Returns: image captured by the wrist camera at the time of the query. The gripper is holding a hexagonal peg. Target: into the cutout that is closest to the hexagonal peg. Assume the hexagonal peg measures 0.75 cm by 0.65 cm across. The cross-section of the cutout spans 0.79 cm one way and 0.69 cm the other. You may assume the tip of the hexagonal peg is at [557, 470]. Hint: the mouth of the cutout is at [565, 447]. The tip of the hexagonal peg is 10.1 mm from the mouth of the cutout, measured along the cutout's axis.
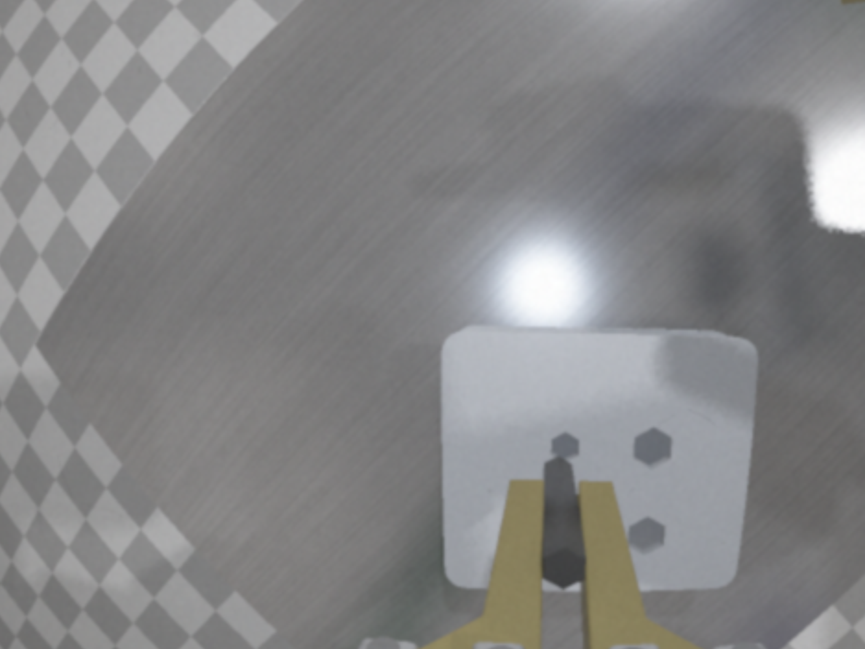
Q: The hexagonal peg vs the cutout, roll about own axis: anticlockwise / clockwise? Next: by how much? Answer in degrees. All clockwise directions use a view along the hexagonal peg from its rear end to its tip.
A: 0°

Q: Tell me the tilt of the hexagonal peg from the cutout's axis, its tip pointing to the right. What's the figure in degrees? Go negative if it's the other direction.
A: 0

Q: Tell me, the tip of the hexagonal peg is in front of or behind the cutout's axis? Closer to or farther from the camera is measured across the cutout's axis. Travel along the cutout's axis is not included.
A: behind

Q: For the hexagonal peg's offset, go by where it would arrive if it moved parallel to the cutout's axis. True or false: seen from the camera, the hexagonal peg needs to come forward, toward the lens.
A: True
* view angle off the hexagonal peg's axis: 17°
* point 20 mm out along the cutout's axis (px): [568, 471]
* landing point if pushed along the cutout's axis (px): [556, 458]
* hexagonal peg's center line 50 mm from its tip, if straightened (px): [564, 565]
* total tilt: 0°
